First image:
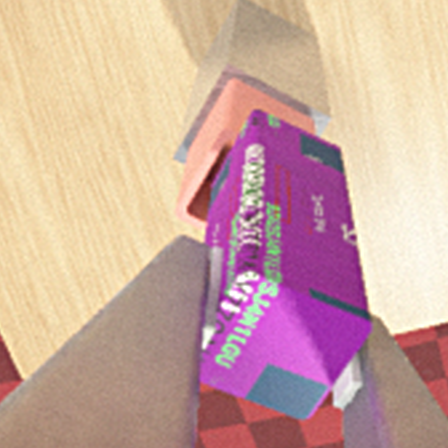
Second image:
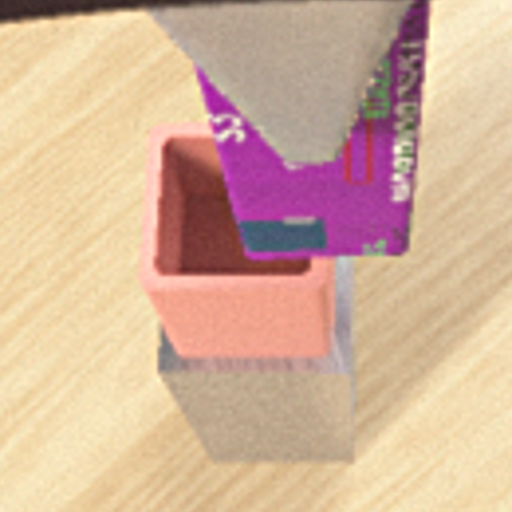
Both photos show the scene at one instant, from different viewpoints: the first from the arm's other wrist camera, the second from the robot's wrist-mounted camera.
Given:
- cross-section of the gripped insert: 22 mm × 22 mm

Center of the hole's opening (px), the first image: (247, 196)
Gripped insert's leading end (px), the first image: (276, 169)
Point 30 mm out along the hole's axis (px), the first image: (242, 262)
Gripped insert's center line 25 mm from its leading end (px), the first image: (276, 223)
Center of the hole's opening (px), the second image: (235, 203)
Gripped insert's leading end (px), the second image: (325, 183)
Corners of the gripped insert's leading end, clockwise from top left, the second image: (244, 115), (405, 111), (410, 255), (244, 260)
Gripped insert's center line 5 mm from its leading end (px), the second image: (324, 168)
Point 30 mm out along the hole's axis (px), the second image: (210, 109)
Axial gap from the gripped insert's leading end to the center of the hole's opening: 8.5 mm
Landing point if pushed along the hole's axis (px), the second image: (327, 206)
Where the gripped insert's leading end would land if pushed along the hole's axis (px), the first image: (276, 153)
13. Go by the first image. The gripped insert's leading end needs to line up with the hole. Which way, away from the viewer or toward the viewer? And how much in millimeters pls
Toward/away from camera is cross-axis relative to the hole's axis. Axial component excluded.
Away, 11.4 mm
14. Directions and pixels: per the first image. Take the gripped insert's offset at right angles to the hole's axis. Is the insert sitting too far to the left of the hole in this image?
No
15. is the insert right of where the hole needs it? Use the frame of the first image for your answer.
yes
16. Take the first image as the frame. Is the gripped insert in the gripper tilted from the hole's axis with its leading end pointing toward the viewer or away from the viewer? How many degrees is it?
0.0°
